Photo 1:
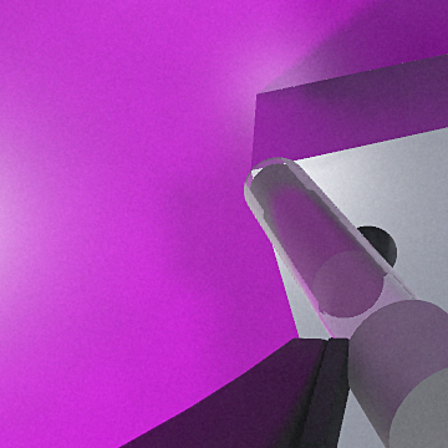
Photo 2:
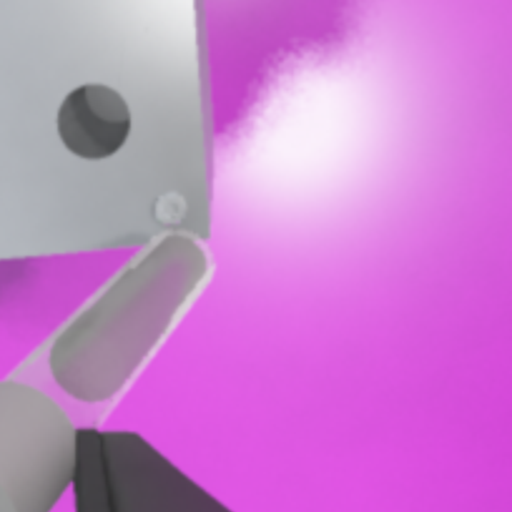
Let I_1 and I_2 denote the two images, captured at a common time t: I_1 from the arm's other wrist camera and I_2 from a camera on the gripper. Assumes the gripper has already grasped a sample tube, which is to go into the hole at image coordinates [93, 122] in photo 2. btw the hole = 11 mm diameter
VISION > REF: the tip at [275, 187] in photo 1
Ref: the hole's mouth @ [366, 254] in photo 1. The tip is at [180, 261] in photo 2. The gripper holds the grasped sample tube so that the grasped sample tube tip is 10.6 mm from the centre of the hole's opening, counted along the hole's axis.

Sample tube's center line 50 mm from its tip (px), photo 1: [382, 328]
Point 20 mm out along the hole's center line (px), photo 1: [379, 304]
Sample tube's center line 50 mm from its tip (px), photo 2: [44, 413]
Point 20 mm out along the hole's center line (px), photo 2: [73, 150]
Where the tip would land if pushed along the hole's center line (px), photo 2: [183, 239]
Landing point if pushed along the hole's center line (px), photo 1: [275, 167]
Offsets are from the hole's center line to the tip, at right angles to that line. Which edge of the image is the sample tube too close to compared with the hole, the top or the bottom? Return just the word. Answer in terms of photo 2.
bottom
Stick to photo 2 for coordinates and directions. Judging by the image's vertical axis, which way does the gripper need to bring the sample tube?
Up
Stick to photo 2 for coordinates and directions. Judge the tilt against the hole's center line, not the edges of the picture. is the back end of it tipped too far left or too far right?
left
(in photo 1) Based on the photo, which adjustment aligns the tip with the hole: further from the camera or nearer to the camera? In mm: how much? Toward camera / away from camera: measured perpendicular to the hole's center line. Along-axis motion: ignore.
Further, 18 mm
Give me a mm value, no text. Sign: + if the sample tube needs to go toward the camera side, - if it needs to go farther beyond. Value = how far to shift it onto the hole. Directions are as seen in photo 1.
-18
